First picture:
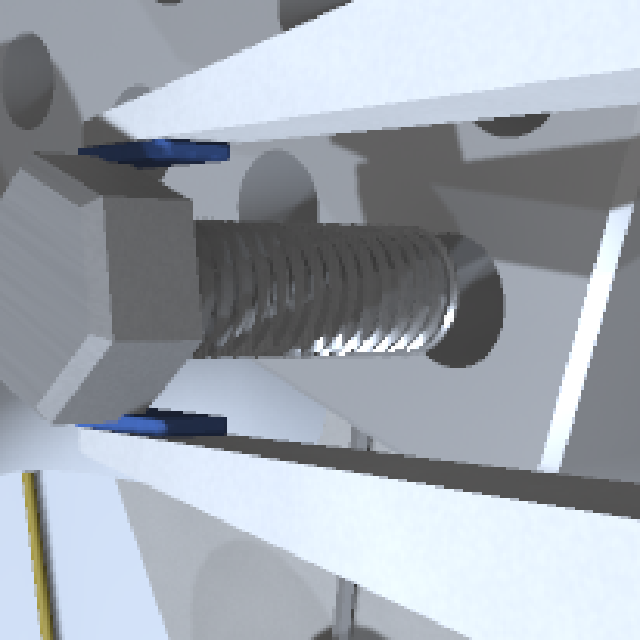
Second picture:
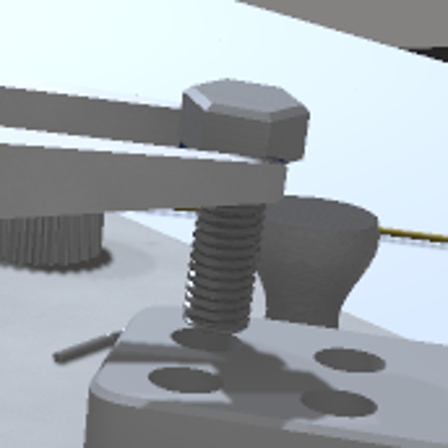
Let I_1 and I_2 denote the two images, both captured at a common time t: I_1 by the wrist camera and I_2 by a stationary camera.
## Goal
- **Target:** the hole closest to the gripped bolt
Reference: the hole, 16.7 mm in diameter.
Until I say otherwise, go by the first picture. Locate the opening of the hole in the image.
(451, 300)

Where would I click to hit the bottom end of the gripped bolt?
(414, 291)

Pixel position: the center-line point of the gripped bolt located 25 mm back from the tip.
(252, 289)

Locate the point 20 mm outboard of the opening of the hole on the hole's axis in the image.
(329, 314)

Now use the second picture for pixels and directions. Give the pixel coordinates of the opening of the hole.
(206, 339)

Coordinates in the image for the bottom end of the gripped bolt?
(215, 321)

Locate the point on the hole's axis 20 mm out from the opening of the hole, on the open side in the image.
(214, 256)

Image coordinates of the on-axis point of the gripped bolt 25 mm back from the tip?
(229, 219)

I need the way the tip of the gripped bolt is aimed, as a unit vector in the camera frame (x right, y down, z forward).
[-0.12, 0.95, 0.28]

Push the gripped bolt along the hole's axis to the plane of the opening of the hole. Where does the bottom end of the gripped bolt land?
(213, 341)

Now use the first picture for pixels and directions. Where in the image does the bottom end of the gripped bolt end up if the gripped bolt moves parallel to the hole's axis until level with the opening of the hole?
(442, 287)

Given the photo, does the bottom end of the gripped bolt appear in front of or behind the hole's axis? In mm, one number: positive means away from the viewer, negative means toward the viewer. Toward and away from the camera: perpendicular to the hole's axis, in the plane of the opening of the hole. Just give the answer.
1.1

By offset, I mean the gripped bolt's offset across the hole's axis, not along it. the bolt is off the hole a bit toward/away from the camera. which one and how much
away, 1.1 mm

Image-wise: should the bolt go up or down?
Down

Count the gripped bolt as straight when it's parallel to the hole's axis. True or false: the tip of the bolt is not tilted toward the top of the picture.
True

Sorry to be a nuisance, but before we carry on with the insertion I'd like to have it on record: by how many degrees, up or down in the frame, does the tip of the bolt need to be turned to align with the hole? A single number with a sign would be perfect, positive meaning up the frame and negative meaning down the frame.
+5°

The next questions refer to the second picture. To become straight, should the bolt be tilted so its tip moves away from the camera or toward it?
It should be tilted so its tip moves toward the camera.

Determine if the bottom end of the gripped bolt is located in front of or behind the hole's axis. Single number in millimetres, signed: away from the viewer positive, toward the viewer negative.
-1.2

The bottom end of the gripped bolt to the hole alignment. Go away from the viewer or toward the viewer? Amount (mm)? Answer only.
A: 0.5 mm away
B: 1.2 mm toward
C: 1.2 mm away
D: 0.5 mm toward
C
